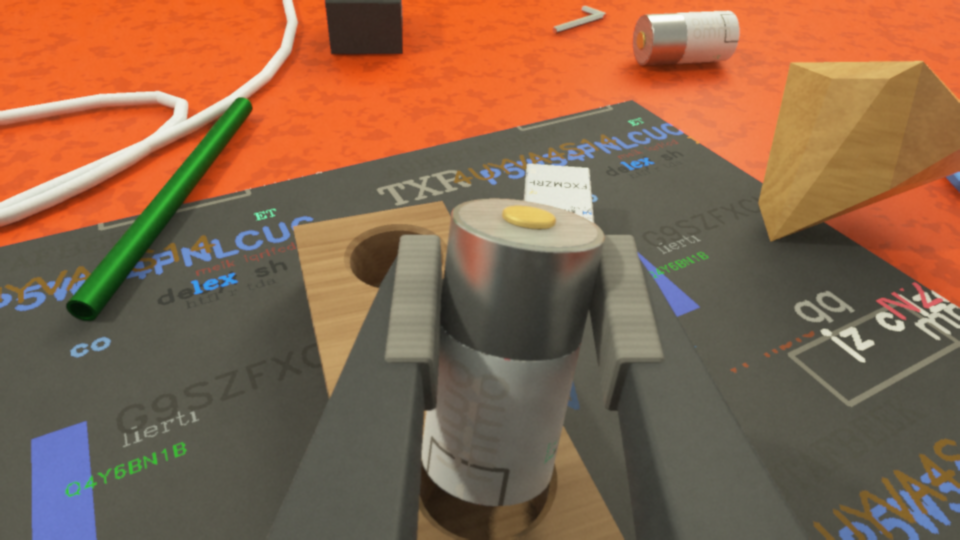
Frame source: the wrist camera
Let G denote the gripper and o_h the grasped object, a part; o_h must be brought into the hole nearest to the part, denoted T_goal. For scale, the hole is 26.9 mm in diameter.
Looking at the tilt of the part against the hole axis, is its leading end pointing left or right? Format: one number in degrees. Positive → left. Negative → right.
5
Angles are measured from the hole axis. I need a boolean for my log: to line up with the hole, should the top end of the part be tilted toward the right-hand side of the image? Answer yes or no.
no
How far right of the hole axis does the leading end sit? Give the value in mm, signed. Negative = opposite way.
0
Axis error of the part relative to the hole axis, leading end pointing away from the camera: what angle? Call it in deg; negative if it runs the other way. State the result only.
-18
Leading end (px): [486, 459]
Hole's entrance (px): [483, 473]
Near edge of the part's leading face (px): [485, 506]
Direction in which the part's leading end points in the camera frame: [-0.13, 0.92, 0.38]
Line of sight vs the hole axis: 32°
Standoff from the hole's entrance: 5 mm
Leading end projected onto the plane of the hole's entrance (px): [486, 473]
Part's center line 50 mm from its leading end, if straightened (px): [500, 266]
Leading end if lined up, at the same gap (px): [484, 459]
